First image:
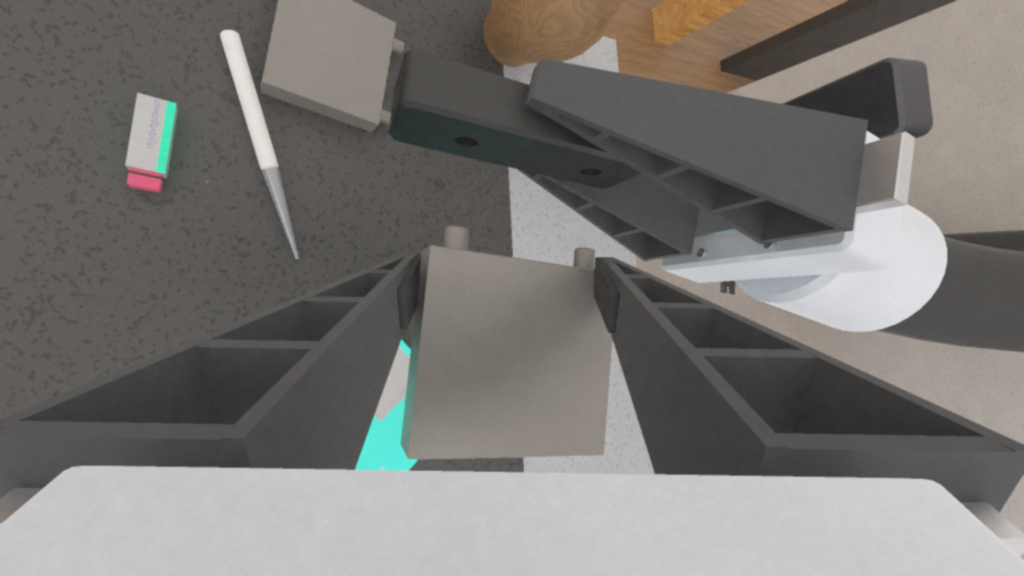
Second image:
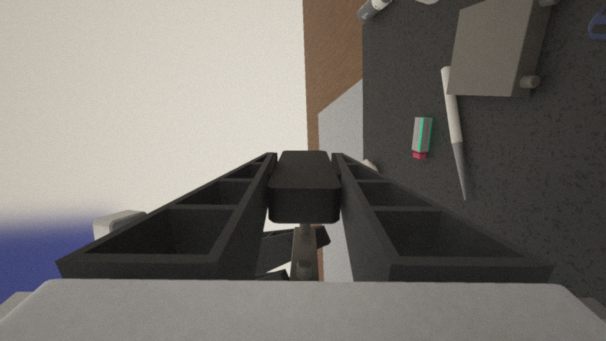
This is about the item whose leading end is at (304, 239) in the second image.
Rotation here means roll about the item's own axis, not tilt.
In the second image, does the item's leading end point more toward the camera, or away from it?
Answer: Toward

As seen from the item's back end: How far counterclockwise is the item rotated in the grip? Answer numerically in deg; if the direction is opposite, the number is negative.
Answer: -21

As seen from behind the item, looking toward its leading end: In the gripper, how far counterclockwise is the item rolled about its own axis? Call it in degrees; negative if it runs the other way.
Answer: -21

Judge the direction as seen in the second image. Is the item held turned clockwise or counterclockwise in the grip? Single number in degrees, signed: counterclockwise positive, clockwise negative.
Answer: 21

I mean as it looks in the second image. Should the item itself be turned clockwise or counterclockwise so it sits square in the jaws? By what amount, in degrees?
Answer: Clockwise, 21°
